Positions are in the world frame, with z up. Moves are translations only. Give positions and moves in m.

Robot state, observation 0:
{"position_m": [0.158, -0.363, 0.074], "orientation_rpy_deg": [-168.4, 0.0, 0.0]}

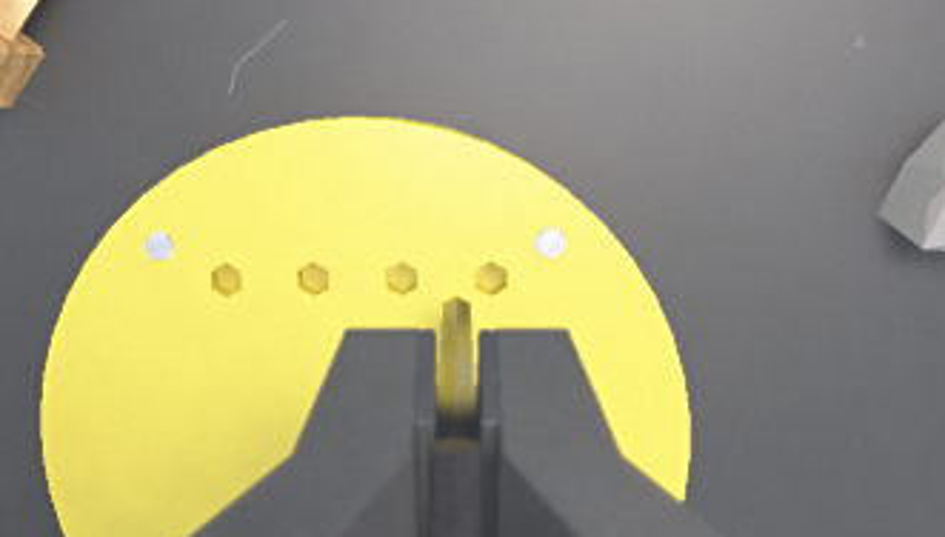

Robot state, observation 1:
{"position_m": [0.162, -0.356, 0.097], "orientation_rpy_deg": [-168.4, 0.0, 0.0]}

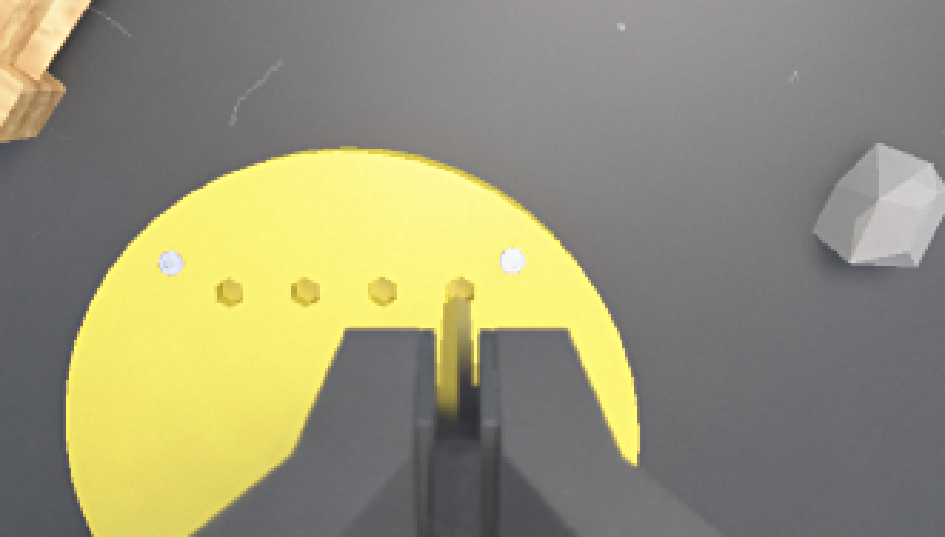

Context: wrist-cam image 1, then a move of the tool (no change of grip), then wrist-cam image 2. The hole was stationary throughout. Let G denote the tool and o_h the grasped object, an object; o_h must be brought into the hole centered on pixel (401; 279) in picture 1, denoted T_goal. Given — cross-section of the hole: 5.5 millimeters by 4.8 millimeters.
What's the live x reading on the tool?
0.162 m
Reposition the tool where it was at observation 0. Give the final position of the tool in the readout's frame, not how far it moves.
[0.158, -0.363, 0.074]
